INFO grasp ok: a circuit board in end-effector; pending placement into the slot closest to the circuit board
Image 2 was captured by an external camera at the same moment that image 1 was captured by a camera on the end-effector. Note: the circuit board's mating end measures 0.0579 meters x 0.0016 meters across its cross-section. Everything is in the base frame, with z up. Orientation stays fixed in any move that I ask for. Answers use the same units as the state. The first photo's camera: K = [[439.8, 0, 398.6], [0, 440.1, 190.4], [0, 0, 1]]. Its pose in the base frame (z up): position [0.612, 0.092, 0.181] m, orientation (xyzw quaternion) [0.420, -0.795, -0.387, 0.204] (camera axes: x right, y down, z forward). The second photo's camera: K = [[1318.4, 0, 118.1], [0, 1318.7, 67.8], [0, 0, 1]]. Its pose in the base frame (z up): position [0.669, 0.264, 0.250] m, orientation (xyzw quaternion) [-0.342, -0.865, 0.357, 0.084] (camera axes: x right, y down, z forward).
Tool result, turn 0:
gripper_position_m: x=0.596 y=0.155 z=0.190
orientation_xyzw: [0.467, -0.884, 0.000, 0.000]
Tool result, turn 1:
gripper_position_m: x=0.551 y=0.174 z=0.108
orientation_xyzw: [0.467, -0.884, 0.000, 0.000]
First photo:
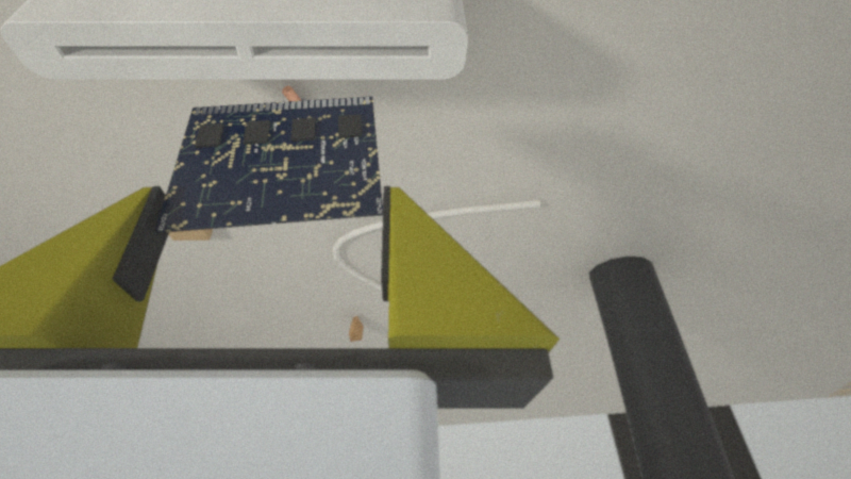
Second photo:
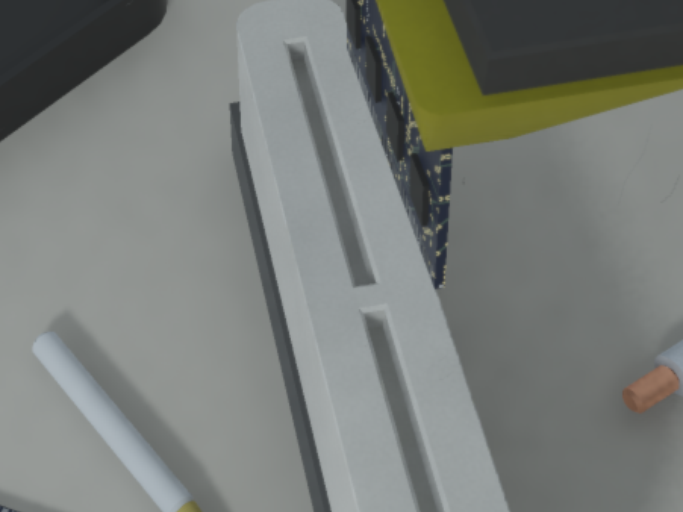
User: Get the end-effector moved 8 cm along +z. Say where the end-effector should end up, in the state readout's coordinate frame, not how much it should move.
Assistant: x=0.551 y=0.174 z=0.188
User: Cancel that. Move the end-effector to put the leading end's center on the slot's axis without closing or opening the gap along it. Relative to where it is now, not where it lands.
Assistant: x=-0.005 y=-0.018 z=0.000
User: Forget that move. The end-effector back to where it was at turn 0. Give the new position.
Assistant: x=0.596 y=0.155 z=0.190
